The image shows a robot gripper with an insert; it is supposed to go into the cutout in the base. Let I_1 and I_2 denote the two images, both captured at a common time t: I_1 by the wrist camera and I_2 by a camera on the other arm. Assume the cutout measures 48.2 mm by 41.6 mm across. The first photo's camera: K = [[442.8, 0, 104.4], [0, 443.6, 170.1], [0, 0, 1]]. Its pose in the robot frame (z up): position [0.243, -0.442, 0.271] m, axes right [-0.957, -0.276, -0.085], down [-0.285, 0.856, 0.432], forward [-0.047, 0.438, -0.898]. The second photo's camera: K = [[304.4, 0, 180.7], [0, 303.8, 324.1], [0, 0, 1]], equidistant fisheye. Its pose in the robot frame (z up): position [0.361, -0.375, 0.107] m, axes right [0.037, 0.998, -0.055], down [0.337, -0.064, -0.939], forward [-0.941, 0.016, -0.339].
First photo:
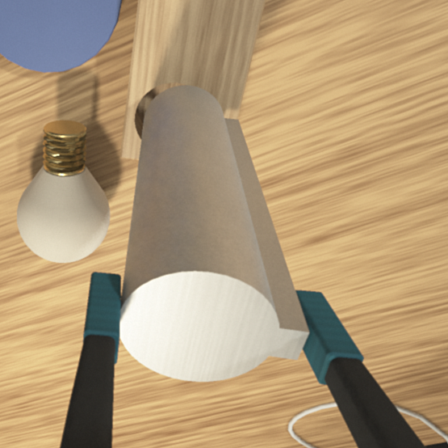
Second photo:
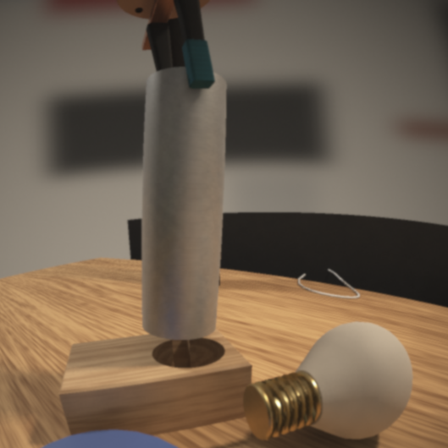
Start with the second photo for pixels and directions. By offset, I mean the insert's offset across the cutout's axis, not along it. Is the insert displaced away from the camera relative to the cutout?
Yes
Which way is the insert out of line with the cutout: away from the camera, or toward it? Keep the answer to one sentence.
It is out of line away from the camera.
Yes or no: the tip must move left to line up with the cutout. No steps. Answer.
no
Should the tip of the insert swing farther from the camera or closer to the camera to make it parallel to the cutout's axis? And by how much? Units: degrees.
closer, 1 degree
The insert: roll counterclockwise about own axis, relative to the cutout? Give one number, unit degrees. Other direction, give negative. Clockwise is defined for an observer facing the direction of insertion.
+1
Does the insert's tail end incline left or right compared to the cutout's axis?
right
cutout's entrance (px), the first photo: (171, 119)
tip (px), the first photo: (183, 123)
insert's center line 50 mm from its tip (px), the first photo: (186, 170)
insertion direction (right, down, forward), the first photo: [0.08, -0.43, 0.90]
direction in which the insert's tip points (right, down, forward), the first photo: [0.13, -0.50, 0.86]
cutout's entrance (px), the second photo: (188, 350)
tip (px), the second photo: (179, 325)
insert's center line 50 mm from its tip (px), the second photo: (181, 235)
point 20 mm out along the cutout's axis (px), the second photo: (186, 317)
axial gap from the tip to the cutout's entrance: 14.5 mm
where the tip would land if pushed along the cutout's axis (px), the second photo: (180, 348)
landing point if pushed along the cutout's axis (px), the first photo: (181, 114)
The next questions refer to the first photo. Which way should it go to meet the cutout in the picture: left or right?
Left
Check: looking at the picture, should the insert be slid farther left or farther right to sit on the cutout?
Farther left
